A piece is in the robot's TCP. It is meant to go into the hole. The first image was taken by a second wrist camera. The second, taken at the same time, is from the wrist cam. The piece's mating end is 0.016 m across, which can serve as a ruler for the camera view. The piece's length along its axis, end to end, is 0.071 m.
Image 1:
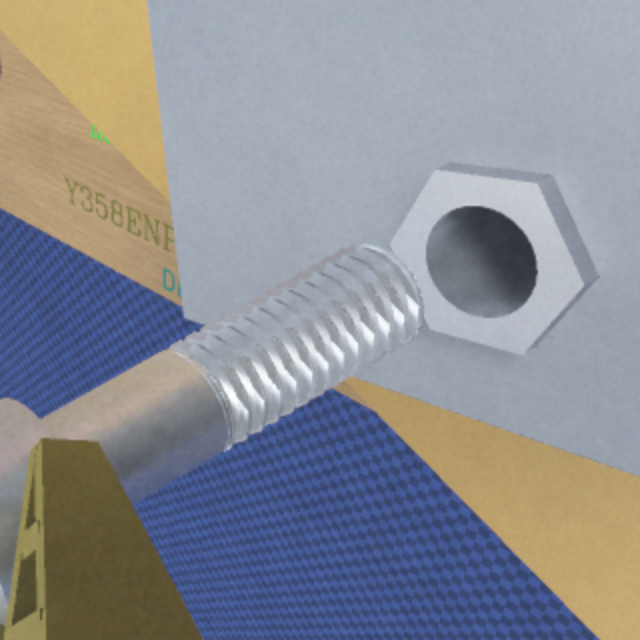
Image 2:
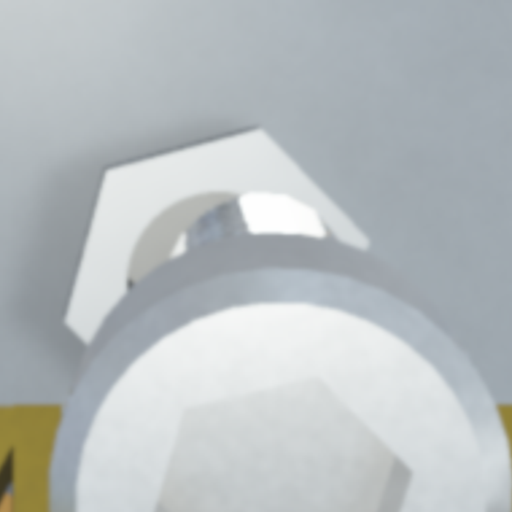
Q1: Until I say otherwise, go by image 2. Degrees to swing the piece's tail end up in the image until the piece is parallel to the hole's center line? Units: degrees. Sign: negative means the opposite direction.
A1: 0
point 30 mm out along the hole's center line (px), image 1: (328, 348)
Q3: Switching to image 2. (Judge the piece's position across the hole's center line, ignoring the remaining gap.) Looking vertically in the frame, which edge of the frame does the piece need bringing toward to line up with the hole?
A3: The bottom edge
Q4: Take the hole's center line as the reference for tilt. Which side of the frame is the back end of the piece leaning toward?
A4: Left
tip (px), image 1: (379, 293)
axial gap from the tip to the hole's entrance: 19.0 mm
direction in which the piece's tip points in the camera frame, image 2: [0.10, -0.22, 0.97]
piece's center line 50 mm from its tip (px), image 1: (80, 465)
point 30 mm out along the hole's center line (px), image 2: (253, 343)
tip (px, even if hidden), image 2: (258, 283)
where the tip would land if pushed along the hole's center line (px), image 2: (234, 249)
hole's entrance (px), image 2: (216, 281)
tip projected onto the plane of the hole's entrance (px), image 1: (473, 240)
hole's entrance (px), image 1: (478, 263)
